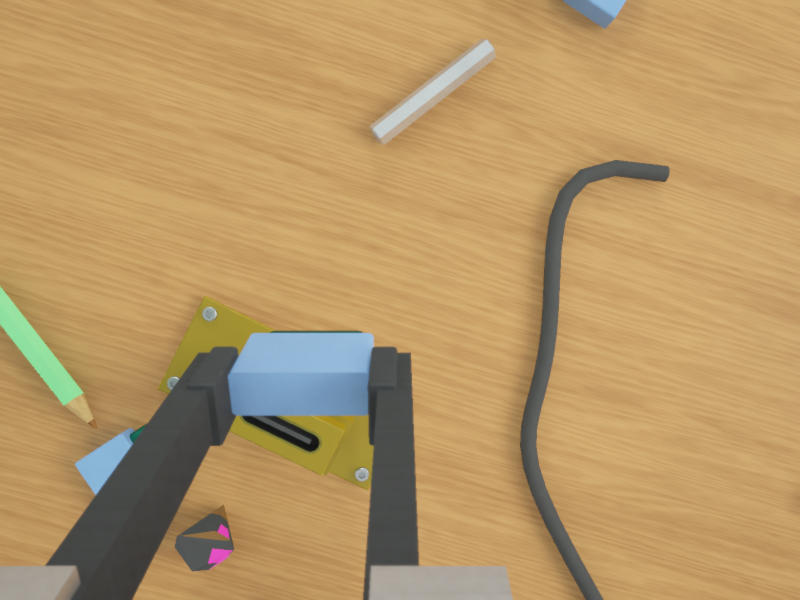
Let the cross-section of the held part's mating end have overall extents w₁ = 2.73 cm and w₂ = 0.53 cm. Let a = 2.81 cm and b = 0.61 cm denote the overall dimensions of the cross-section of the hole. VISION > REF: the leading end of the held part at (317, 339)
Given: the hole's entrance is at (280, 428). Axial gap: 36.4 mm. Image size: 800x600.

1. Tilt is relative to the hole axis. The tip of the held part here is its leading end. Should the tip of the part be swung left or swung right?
It should be swung left.
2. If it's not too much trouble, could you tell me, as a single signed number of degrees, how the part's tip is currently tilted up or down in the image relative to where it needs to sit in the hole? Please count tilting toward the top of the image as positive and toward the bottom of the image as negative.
+19°
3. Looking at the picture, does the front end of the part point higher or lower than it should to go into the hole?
higher
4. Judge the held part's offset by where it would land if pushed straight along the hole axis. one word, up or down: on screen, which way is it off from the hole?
up
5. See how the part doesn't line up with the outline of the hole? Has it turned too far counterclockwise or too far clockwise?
counterclockwise
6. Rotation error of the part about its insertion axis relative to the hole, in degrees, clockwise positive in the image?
-27
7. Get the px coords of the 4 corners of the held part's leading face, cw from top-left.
(267, 330), (365, 330), (366, 347), (268, 347)
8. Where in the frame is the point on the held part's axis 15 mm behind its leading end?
(309, 364)
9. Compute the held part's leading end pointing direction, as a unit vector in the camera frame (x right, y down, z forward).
[0.00, -0.36, 0.93]
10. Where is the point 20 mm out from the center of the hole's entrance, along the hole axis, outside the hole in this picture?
(270, 444)
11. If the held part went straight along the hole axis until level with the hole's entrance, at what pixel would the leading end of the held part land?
(327, 328)
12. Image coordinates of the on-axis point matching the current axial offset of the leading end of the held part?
(260, 461)
